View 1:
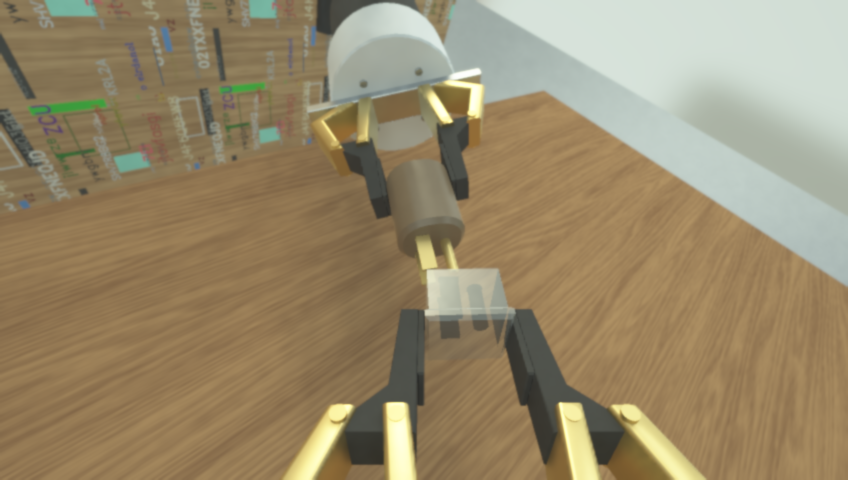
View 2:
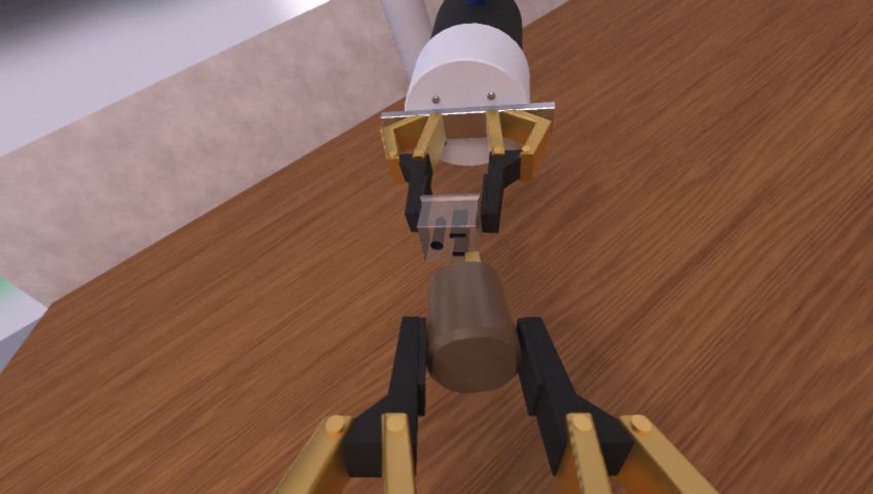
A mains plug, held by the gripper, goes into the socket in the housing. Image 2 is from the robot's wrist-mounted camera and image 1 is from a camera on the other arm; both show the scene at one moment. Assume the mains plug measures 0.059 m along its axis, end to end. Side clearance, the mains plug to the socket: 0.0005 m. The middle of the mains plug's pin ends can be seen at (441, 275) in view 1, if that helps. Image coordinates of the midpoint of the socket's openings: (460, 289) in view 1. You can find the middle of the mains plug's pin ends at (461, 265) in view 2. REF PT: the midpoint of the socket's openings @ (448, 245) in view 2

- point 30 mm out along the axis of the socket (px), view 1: (453, 240)
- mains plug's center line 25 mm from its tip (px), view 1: (429, 230)
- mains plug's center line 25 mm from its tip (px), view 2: (466, 299)
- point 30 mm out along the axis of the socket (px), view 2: (441, 294)
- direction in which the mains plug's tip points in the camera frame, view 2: [-0.01, -0.53, 0.85]
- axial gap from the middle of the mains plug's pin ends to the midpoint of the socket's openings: 10.4 mm
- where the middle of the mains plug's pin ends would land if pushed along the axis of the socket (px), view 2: (463, 249)
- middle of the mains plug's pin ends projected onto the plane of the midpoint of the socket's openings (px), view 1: (442, 294)

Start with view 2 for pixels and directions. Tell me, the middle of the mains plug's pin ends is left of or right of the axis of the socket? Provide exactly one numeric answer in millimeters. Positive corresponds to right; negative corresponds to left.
7.3

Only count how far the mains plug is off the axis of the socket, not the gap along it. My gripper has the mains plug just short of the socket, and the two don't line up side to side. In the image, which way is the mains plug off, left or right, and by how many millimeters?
Right, 7.3 mm

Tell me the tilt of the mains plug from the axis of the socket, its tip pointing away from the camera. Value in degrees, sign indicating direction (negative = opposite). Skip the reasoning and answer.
14

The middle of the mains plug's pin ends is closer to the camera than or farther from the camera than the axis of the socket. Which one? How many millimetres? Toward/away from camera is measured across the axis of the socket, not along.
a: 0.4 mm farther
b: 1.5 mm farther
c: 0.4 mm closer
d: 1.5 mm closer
b

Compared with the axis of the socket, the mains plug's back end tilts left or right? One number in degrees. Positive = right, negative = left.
7

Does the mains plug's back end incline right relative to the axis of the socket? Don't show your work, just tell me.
yes

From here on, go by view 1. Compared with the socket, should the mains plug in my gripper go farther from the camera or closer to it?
It should go closer to the camera.

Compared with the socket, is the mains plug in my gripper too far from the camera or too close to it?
It's too far from the camera.
